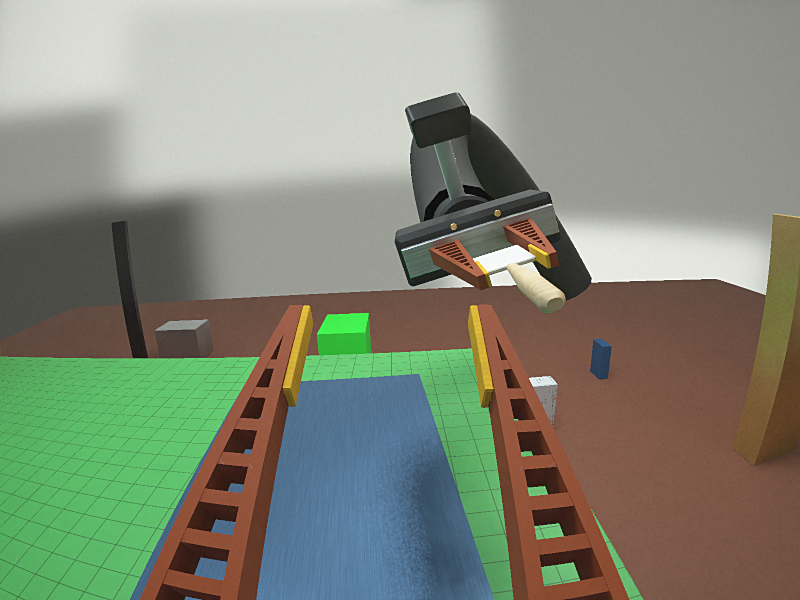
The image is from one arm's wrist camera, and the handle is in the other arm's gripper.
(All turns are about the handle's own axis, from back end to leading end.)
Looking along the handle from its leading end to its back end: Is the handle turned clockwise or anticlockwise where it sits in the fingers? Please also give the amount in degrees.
0°
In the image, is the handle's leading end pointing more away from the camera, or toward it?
toward
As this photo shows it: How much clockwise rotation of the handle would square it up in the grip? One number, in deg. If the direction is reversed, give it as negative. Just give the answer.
0
